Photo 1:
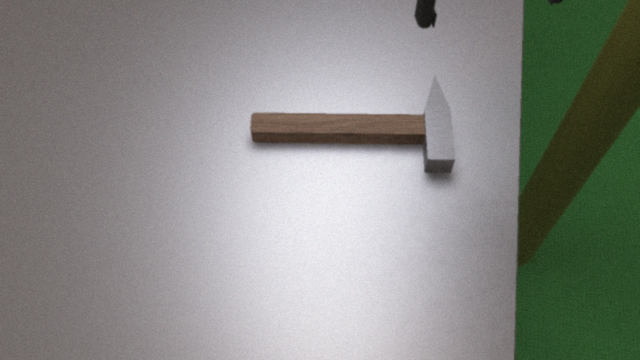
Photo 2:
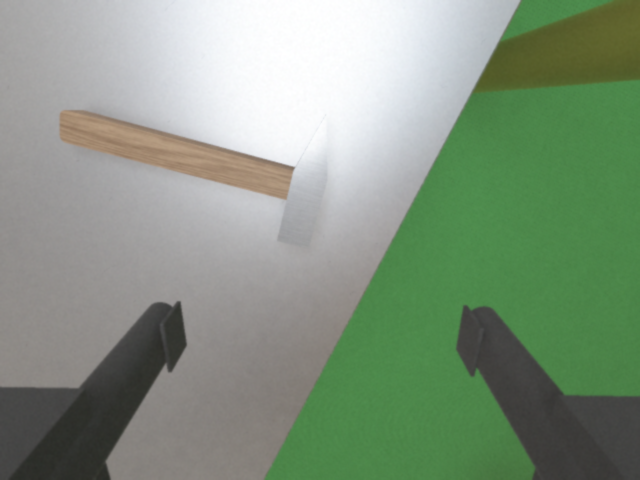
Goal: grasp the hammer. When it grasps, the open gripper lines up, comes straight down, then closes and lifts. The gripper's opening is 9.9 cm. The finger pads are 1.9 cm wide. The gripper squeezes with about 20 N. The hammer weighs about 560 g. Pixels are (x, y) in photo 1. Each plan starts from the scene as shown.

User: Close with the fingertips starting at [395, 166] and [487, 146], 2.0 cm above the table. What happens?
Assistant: It swings in the fingers, since they grip too far from its center of mass.

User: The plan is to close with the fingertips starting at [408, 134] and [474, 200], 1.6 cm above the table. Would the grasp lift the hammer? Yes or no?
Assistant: No

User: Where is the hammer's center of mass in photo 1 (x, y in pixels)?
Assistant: [426, 130]

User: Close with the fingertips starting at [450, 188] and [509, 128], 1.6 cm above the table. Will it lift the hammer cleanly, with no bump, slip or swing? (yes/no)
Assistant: no

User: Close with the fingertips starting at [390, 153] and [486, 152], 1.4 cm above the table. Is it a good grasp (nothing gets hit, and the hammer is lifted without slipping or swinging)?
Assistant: Yes.

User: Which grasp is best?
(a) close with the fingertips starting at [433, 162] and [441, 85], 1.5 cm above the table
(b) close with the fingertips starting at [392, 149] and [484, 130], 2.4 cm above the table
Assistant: (b)

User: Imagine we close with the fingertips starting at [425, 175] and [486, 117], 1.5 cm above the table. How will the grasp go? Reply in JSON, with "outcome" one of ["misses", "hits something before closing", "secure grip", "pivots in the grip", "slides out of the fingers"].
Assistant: {"outcome": "pivots in the grip"}
